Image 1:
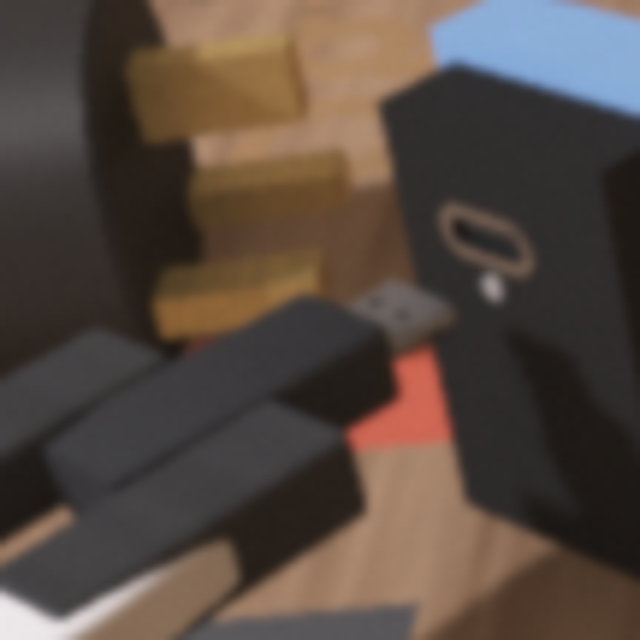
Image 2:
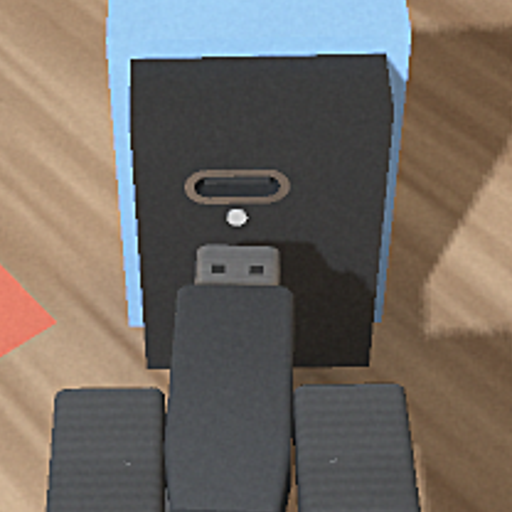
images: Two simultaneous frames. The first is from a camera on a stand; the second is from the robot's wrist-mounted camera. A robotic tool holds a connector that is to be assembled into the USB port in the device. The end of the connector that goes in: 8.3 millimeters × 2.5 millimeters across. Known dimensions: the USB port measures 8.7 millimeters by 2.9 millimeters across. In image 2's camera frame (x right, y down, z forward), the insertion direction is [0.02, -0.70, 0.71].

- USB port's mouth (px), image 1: (486, 240)
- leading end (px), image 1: (425, 303)
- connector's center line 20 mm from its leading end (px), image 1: (216, 423)
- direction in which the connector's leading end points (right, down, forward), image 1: [0.68, -0.43, 0.59]
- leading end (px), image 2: (238, 252)
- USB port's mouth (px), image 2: (237, 186)
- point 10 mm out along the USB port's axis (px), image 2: (239, 259)
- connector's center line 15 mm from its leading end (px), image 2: (232, 373)
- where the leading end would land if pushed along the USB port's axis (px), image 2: (237, 201)
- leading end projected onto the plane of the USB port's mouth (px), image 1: (491, 263)
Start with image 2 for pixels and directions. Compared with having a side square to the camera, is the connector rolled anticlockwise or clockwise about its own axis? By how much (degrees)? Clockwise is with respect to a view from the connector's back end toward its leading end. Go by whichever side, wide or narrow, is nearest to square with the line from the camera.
3° anticlockwise
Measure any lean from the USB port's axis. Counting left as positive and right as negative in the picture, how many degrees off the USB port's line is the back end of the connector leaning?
4°
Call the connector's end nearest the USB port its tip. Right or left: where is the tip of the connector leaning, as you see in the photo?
right
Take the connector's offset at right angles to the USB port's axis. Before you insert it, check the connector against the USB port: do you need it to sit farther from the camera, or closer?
Closer
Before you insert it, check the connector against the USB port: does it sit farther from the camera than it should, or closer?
Farther
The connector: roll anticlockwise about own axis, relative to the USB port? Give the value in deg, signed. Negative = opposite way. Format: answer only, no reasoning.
1
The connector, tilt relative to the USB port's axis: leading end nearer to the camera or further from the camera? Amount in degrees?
1° nearer
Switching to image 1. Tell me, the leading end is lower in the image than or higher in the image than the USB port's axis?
lower
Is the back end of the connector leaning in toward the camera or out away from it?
away
